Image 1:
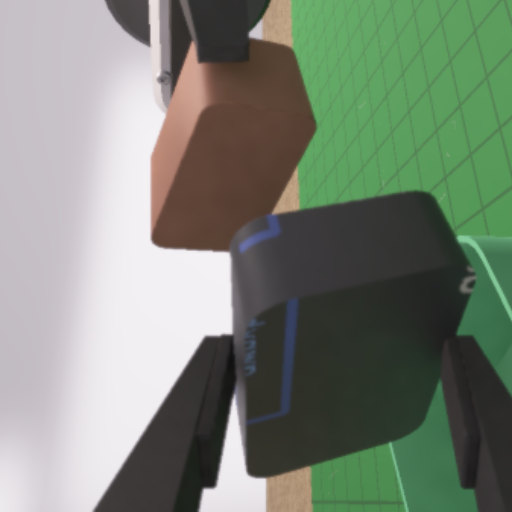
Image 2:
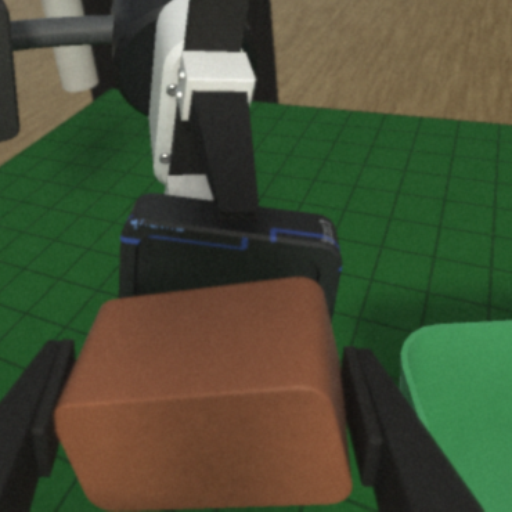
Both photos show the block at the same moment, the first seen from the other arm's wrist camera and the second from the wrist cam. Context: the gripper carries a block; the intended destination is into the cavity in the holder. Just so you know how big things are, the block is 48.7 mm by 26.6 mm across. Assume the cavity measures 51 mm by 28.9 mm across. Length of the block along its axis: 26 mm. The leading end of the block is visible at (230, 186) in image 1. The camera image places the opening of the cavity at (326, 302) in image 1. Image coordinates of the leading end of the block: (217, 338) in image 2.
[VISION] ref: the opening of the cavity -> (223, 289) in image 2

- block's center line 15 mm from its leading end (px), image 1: (224, 140)
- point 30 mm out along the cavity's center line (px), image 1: (292, 186)
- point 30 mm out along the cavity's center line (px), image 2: (211, 374)
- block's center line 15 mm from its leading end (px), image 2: (207, 398)
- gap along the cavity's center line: 33.6 mm
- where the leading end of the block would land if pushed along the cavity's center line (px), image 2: (229, 248)
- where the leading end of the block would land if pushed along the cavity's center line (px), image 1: (257, 319)

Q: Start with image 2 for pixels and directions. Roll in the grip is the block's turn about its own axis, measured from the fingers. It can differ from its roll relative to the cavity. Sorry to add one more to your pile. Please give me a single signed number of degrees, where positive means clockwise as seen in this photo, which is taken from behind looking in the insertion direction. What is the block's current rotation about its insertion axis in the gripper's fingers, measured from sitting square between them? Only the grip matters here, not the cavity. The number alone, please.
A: -16

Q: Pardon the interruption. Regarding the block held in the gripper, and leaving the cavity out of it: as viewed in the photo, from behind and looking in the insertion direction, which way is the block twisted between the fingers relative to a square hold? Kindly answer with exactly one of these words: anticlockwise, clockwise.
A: anticlockwise

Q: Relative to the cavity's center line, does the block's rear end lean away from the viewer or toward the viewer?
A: away

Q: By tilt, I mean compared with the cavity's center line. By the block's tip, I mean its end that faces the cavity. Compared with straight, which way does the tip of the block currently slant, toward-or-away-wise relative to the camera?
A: Toward the camera

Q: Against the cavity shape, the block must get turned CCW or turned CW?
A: CW

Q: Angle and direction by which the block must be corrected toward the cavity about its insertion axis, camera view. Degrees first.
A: 19° clockwise

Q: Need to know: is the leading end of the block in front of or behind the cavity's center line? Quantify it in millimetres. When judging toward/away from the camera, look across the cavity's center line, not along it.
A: 13.6 mm in front

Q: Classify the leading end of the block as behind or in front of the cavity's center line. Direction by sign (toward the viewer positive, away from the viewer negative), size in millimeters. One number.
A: 13.6
